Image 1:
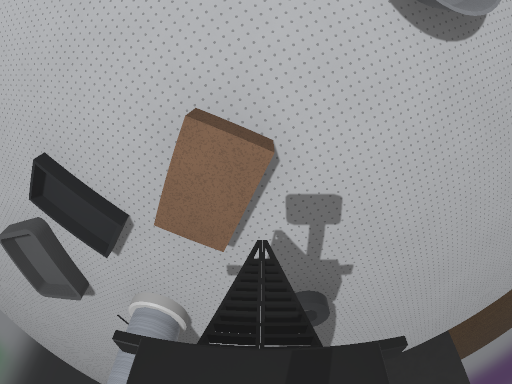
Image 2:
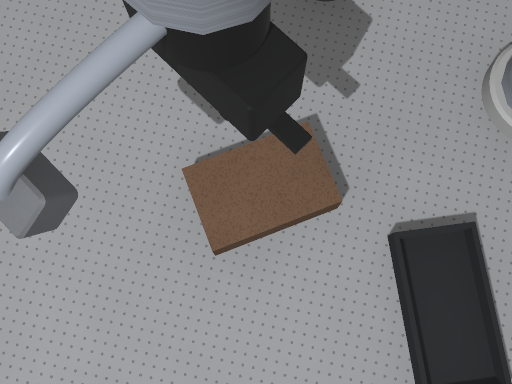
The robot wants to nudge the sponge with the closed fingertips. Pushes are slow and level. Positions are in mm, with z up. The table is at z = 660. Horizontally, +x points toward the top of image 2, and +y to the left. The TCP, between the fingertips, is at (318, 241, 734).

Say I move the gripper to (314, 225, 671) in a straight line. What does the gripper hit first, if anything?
The sponge
